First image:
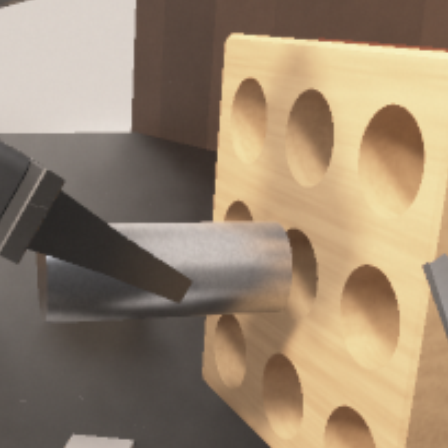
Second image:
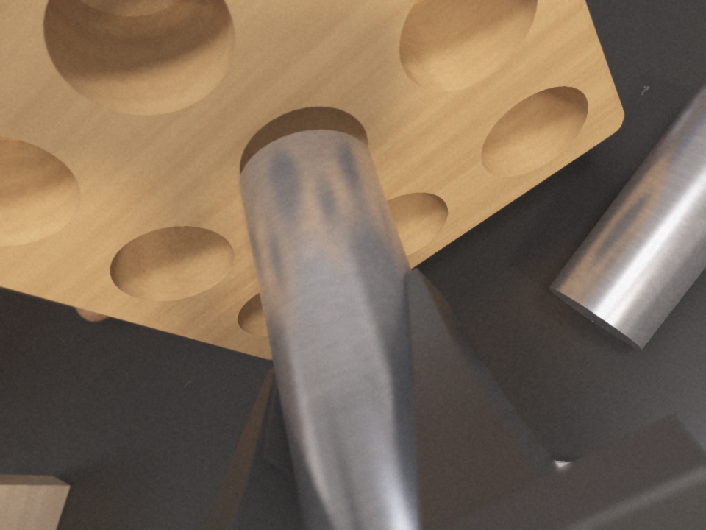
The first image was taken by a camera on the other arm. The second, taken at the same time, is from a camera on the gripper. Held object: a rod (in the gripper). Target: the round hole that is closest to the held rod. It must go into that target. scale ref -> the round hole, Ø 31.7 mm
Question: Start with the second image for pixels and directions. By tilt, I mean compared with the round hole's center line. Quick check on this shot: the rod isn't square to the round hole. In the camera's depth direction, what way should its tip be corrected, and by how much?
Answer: Away from the camera, 3°
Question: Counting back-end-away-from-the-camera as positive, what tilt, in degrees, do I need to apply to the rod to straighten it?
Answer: -3 degrees
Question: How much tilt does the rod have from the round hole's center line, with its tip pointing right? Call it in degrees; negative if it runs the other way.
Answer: 5
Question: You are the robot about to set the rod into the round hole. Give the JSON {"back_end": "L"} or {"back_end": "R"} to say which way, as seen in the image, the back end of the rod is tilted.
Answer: {"back_end": "L"}
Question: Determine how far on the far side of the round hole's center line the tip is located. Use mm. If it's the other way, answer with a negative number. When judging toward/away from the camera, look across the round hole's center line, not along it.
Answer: -2.6
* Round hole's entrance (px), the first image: (294, 274)
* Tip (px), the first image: (275, 266)
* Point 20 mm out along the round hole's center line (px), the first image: (242, 276)
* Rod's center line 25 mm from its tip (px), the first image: (204, 269)
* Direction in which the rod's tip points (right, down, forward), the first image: [0.94, -0.05, 0.34]
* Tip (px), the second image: (307, 178)
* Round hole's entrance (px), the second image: (305, 160)
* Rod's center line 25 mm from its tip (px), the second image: (332, 271)
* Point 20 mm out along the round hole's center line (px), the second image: (331, 223)
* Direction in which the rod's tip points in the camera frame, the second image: [-0.25, -0.84, 0.49]
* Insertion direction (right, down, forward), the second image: [-0.32, -0.78, 0.54]
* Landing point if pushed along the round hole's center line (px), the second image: (298, 155)
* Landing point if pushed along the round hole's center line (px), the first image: (295, 266)
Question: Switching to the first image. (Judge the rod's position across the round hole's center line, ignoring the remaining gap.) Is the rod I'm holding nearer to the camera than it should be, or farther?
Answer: It's nearer than it should be.
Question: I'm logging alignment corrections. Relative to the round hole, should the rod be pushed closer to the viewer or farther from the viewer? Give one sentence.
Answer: It should be pushed farther from the viewer.
